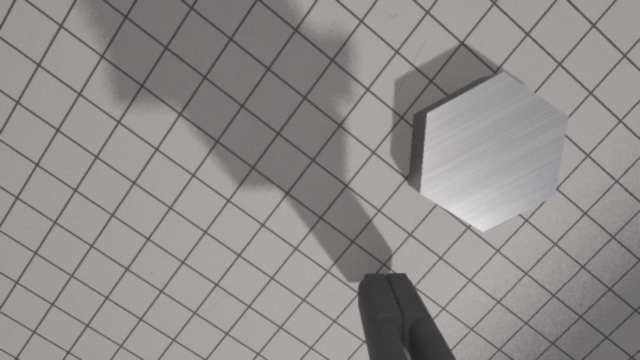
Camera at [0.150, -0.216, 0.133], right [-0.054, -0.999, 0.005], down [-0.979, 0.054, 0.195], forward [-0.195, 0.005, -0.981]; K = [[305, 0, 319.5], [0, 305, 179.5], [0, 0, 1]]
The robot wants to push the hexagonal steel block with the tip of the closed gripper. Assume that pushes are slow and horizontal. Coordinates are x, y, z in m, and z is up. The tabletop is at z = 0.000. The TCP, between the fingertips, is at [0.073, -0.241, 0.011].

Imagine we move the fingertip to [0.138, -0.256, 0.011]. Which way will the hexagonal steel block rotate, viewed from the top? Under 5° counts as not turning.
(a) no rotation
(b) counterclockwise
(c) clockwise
c
